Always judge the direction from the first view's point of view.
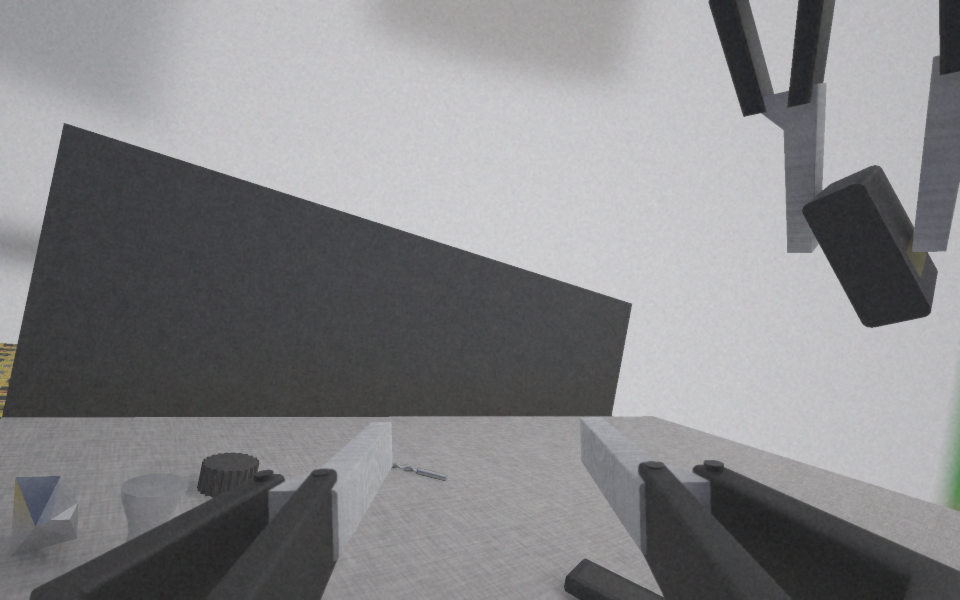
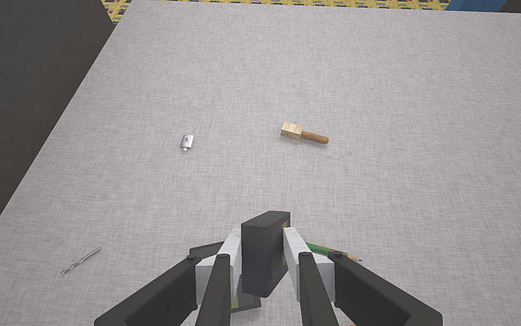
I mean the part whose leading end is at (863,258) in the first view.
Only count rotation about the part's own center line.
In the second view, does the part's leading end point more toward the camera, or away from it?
away
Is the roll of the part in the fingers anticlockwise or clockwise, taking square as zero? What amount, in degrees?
anticlockwise, 24.0 degrees
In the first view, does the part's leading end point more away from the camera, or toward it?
toward
